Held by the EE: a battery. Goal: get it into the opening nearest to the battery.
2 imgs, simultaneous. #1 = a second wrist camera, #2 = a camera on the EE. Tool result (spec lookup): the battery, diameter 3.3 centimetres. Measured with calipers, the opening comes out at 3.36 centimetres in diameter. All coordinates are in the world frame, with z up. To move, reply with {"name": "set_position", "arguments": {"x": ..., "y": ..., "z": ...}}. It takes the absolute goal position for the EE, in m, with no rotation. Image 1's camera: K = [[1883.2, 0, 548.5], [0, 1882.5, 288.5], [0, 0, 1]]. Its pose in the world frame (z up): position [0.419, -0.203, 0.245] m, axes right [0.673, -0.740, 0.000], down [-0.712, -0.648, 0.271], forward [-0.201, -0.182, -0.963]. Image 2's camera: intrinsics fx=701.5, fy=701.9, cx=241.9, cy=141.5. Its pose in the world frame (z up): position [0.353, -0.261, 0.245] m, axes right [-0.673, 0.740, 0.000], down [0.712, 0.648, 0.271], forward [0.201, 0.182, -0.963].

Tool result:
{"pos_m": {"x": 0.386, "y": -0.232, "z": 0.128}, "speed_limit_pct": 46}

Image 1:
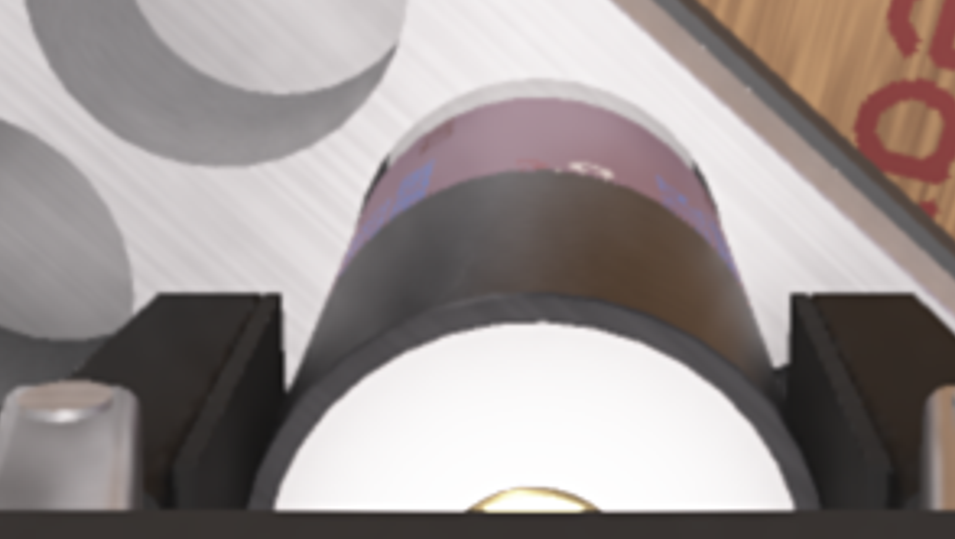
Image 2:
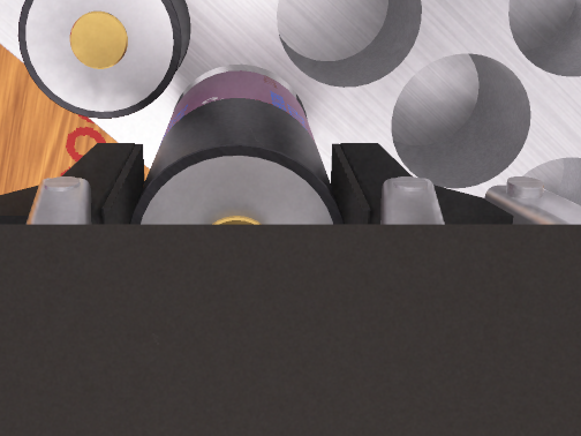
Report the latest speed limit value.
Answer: 46%

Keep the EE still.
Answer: {"name": "set_position", "arguments": {"x": 0.386, "y": -0.232, "z": 0.128}}

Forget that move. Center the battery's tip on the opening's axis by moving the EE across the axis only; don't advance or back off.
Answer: {"name": "set_position", "arguments": {"x": 0.386, "y": -0.232, "z": 0.128}}
